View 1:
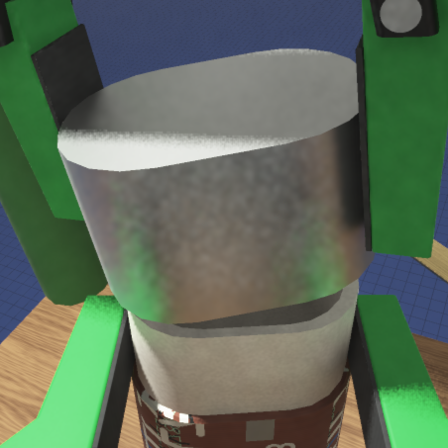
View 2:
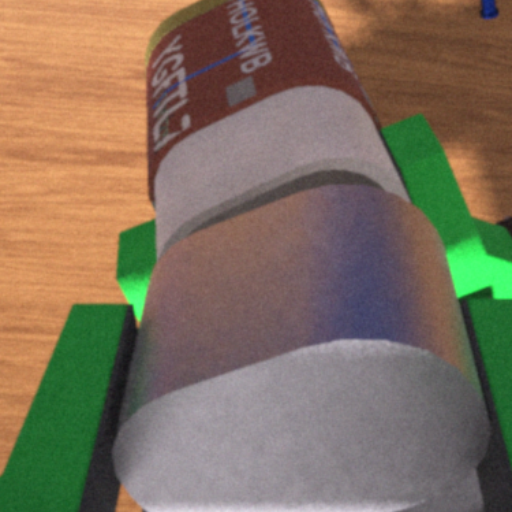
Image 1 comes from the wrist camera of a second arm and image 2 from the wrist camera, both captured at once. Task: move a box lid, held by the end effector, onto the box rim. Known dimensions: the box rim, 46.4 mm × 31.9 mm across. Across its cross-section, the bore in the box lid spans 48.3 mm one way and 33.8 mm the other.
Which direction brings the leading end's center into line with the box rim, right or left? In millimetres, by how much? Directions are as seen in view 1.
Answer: right, 0.1 mm
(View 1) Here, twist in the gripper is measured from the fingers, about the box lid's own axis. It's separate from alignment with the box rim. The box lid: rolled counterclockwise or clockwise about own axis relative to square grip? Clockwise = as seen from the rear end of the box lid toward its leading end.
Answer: counterclockwise
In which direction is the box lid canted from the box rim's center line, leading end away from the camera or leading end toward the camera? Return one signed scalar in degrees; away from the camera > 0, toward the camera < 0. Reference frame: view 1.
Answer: -3
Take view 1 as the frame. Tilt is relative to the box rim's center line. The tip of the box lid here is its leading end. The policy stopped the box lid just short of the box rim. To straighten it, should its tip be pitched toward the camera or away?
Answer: Its tip should be pitched away from the camera.
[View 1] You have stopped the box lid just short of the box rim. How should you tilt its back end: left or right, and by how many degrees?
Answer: Right, 9°
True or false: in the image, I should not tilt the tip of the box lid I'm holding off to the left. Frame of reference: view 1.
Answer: False
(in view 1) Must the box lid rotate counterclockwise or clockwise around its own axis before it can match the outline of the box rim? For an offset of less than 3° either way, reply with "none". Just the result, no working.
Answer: none
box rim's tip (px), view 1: [241, 270]
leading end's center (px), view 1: [241, 242]
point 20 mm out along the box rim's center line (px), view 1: [241, 191]
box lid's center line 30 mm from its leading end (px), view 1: [213, 103]
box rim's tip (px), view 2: [288, 252]
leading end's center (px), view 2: [297, 287]
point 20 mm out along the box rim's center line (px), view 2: [308, 339]
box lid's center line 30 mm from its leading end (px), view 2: [299, 448]
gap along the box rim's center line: 8.1 mm
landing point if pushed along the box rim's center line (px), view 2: [289, 255]
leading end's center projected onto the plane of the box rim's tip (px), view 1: [241, 272]
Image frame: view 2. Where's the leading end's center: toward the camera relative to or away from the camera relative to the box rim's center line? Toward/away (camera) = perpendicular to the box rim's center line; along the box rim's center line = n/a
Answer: away
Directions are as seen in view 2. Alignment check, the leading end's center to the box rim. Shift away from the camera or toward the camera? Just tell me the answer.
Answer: toward
